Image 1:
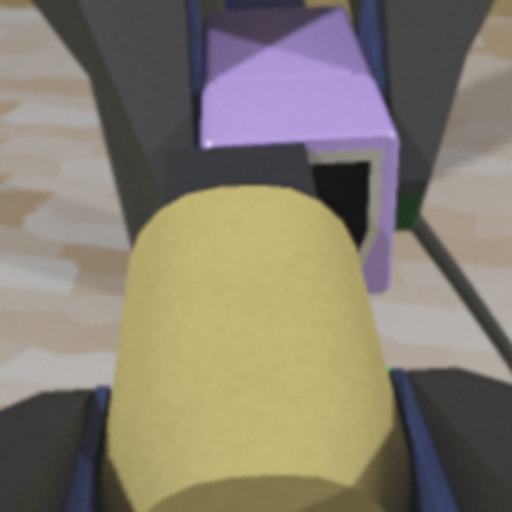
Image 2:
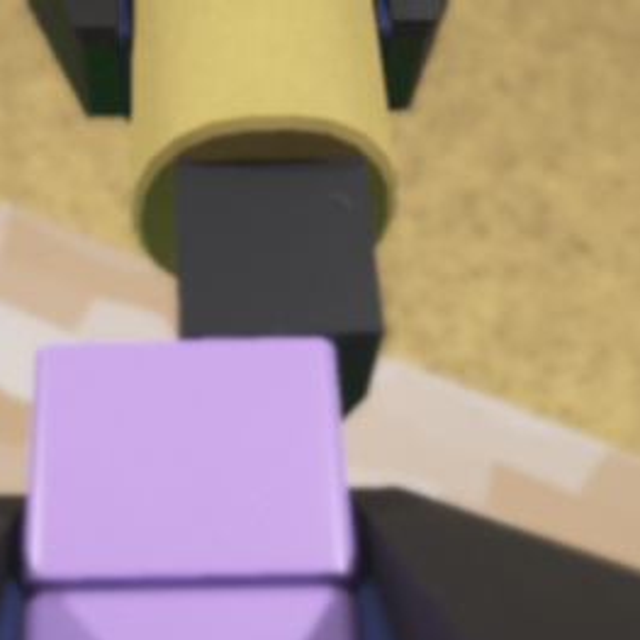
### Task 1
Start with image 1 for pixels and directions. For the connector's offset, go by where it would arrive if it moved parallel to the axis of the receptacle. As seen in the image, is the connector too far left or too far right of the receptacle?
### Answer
Too far left
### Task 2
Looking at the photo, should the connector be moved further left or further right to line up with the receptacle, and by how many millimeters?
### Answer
Further right, 6 mm
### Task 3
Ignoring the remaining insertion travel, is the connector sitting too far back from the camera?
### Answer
No.
